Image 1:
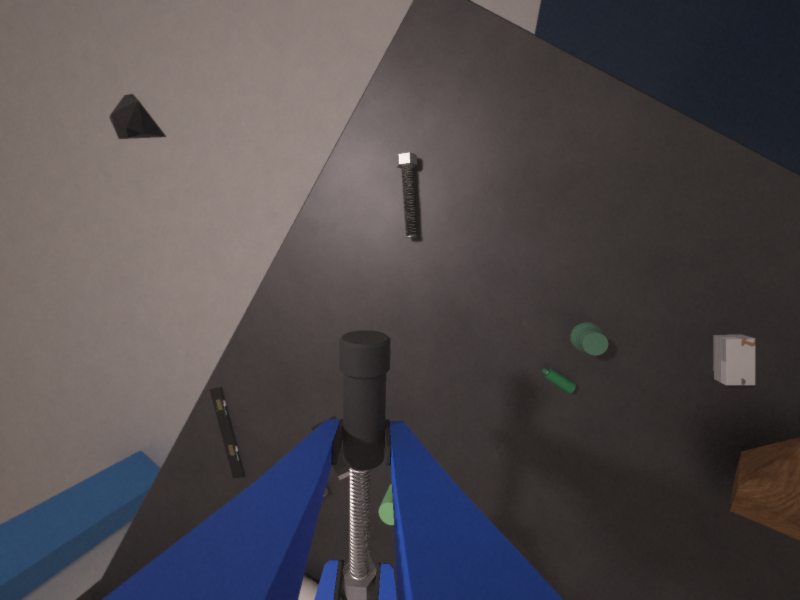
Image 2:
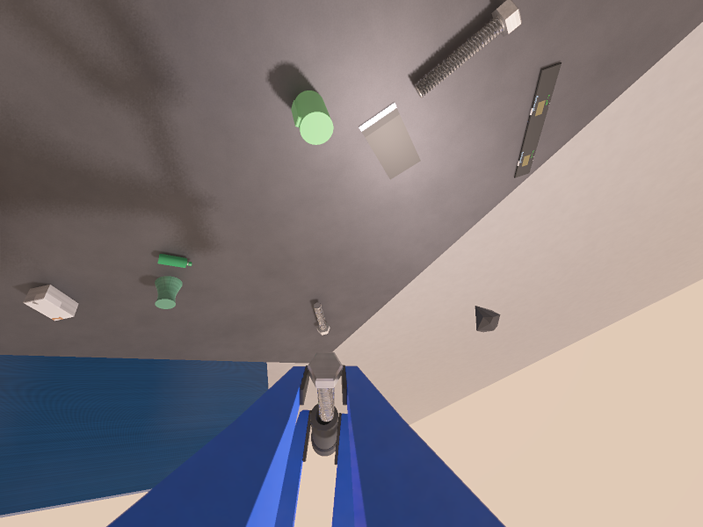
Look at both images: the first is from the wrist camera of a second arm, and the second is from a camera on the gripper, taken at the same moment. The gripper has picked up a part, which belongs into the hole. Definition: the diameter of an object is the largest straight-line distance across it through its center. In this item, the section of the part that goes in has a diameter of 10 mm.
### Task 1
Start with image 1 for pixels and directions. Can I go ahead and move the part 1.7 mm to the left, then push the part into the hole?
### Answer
Not yet. That move goes the wrong way. Shift the part 1.7 mm to the right. Then guide it straight in.
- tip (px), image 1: [360, 464]
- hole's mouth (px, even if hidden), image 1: [363, 457]
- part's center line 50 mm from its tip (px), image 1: [359, 555]
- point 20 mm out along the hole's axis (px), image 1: [363, 495]
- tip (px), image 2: [326, 413]
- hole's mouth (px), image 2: [324, 415]
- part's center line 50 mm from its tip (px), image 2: [325, 381]
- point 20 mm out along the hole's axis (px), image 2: [323, 404]
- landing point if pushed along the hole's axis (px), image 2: [326, 416]
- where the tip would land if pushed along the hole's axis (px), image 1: [360, 457]
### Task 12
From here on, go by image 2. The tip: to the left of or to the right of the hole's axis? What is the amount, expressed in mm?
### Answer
right, 1.6 mm
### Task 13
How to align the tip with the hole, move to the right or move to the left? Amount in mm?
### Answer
left, 1.6 mm
